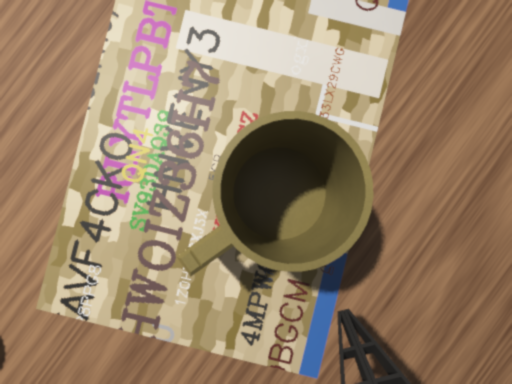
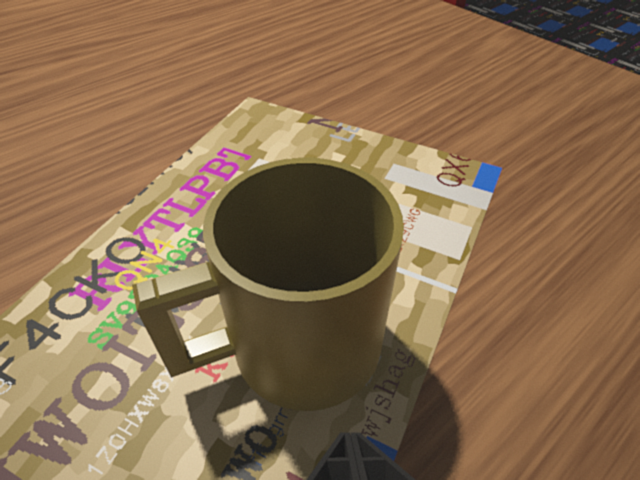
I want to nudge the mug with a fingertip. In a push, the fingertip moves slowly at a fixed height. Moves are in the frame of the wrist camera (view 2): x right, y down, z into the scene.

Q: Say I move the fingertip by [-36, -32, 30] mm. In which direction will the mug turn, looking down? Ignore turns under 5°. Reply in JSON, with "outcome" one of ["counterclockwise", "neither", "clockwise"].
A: {"outcome": "clockwise"}

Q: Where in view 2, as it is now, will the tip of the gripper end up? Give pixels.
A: [245, 321]

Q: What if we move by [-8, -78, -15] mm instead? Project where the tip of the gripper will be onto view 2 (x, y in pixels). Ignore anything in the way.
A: [324, 180]

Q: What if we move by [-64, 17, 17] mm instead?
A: [157, 475]

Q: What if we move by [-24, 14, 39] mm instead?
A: [280, 436]

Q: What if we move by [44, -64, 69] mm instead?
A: [436, 235]

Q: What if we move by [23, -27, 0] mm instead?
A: [426, 356]

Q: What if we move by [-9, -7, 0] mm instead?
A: [318, 423]

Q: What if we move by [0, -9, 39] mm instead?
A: [343, 377]
